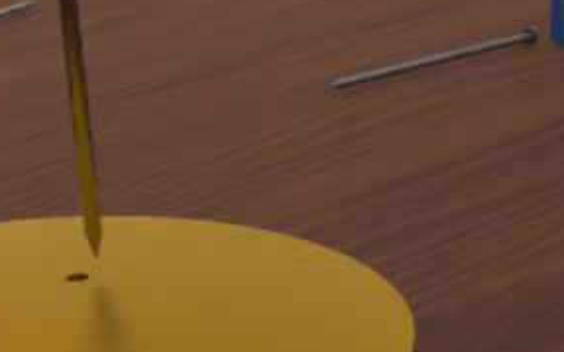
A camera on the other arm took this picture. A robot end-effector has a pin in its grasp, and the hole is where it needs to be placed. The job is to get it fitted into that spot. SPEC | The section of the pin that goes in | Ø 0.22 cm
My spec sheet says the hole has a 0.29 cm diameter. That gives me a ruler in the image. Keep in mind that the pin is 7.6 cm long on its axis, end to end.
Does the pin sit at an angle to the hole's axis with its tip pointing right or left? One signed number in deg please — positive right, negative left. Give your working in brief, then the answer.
Tip at x=96, y=257
30 mm back along its center line: x=70, y=21
If it were straight, that would be at x=76, y=18
The difference has a component of 6.8 px left
At about 8.46 px/mm, that's 6.8 / 8.46 = 0.8 mm
Its rear end leans asin(0.8 / 30) = 2° that way, so its tip points right
Final answer: +2
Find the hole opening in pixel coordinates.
x=77, y=277
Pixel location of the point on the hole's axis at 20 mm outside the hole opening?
x=64, y=122
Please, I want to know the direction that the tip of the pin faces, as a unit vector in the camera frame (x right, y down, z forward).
[0.09, 0.93, 0.36]
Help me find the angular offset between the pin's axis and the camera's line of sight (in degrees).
69
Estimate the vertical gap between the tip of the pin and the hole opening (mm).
2.4
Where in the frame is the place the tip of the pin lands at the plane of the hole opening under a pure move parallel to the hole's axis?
x=97, y=276
